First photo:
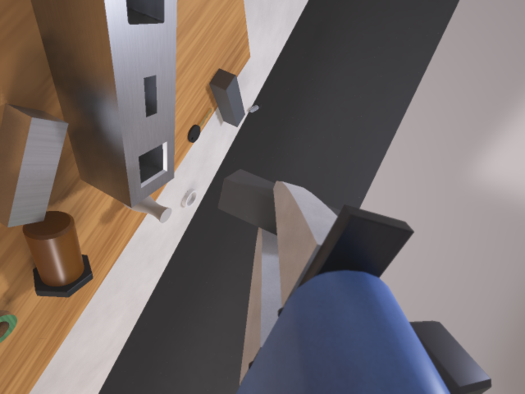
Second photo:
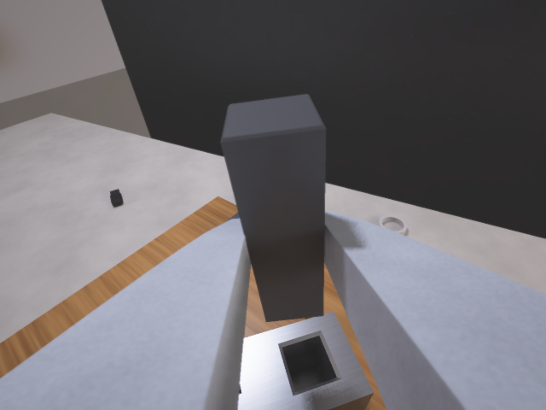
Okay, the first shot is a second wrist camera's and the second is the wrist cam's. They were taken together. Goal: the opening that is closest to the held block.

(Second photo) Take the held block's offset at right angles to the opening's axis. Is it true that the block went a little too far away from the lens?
Yes
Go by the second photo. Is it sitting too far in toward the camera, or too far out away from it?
Too far out away from it
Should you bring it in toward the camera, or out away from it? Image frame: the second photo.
In toward the camera
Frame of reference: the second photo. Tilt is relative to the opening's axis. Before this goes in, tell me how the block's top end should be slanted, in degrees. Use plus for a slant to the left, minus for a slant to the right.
-3°
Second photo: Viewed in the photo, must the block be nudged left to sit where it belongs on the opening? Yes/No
No
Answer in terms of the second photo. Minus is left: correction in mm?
9.4 mm
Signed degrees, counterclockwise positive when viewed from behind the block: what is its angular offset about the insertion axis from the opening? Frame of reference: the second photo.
-13
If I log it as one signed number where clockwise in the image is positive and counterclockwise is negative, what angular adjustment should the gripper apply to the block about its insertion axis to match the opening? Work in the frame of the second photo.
-13°
